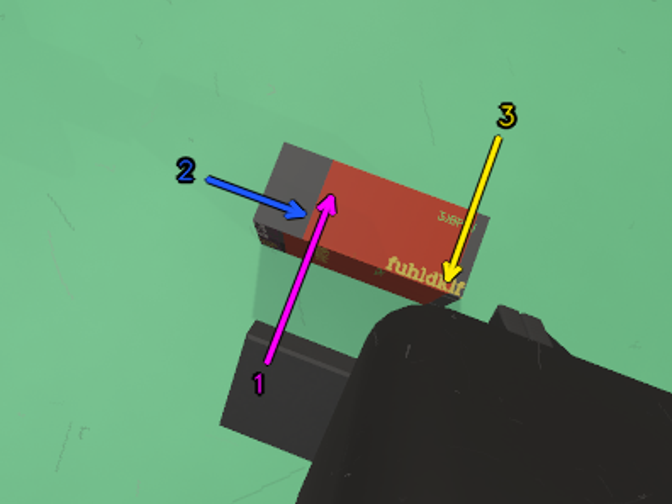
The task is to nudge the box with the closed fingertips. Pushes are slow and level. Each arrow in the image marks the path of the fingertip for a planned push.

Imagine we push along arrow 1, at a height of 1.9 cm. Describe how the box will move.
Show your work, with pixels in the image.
The push goes from (267, 362) to (331, 197).
In the image, it goes mostly up.
The center of mass is at (366, 231).
The push's line passes left of the center of mass.
Pushing up, left of the center of mass, turns it clockwise.
Answer: It slides, and turns clockwise by about 30° (seen from above).
